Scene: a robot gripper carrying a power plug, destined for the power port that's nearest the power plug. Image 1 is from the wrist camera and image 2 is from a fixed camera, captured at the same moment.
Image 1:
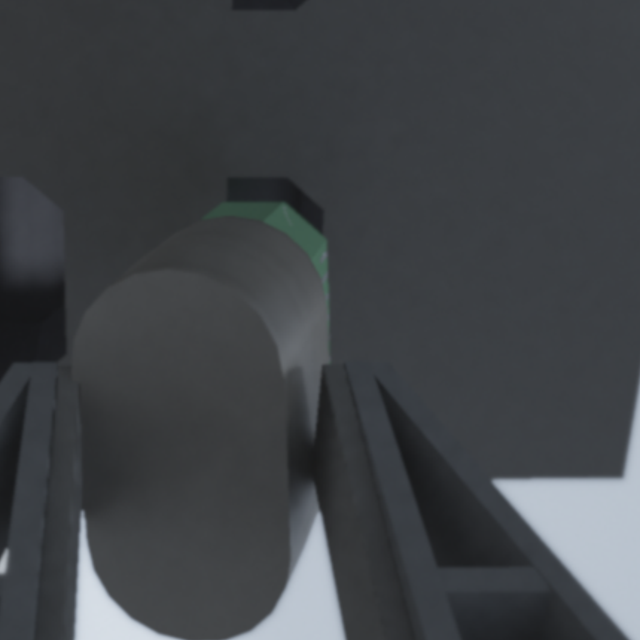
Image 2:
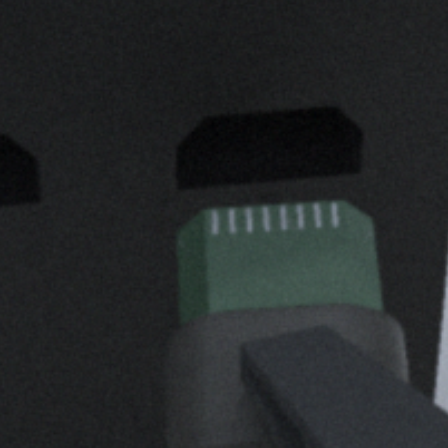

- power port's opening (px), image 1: [272, 283]
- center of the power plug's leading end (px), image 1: [278, 323]
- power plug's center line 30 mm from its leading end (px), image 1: [195, 442]
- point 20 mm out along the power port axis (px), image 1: [296, 367]
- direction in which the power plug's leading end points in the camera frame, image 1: [0.29, -0.24, 0.93]
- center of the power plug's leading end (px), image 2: [274, 228]
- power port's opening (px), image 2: [270, 146]
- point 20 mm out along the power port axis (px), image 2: [304, 233]
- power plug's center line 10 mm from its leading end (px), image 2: [279, 296]
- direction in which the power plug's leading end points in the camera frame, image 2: [-0.06, -0.84, 0.54]
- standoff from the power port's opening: 16.4 mm
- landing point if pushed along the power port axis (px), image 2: [248, 157]
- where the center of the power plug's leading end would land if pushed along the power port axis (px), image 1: [260, 259]
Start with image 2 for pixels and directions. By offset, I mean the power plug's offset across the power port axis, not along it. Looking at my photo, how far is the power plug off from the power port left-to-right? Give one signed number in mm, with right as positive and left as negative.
-3.0 mm
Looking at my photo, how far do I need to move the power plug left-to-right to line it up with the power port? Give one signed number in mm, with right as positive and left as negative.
+3.0 mm
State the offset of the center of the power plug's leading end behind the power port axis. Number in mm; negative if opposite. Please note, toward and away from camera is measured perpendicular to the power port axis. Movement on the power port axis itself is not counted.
0.3
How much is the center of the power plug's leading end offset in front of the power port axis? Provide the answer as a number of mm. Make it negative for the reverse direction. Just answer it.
-0.3
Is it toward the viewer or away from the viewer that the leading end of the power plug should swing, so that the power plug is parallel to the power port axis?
away
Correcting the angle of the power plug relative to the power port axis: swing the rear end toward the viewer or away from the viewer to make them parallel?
toward
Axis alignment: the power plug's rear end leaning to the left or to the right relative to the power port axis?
left
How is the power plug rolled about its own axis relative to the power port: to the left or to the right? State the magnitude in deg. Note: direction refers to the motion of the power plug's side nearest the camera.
left, 4.9°
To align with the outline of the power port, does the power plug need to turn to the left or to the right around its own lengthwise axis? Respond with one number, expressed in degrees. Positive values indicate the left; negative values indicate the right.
-4.9
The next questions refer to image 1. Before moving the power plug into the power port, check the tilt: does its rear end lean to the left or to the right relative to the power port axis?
left
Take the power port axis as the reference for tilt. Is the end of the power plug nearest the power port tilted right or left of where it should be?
right
